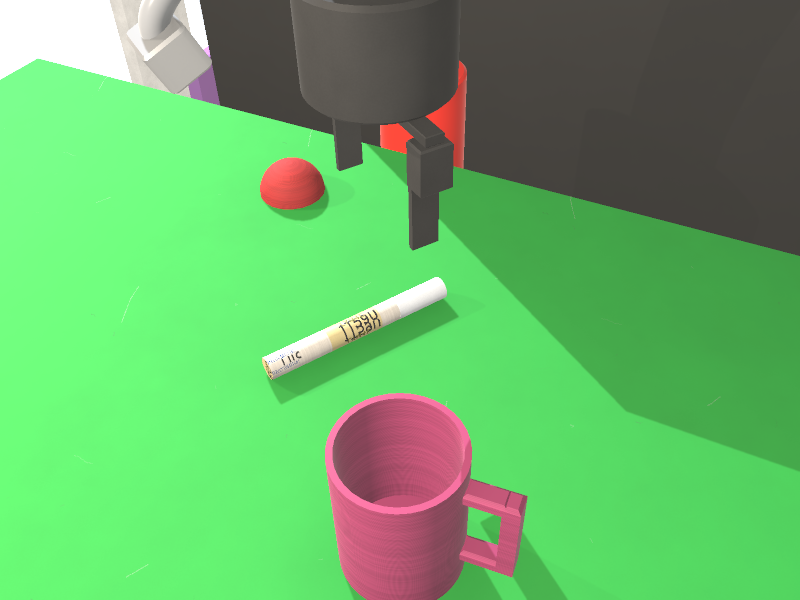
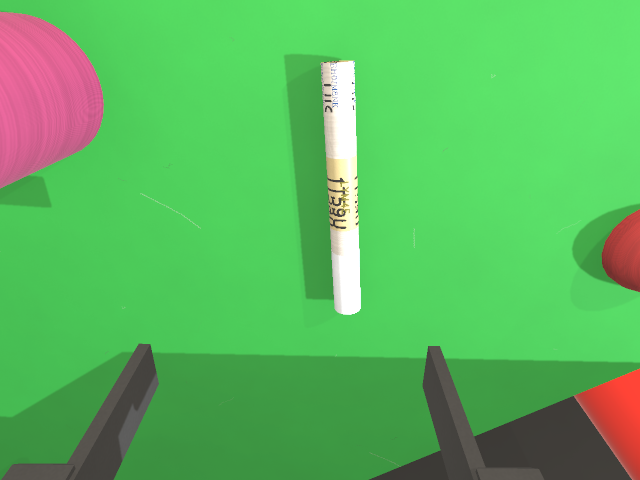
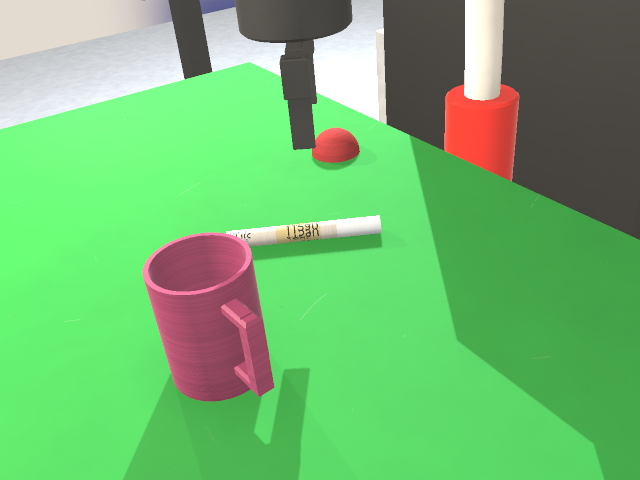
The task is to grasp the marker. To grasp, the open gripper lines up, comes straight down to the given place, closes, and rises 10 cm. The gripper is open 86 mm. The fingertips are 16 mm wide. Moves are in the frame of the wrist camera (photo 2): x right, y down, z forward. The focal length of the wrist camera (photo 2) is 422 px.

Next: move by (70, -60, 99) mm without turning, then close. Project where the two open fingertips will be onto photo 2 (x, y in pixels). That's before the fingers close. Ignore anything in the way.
(351, 201) and (506, 202)

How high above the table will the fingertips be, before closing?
5 mm

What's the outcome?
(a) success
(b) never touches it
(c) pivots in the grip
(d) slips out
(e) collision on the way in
e
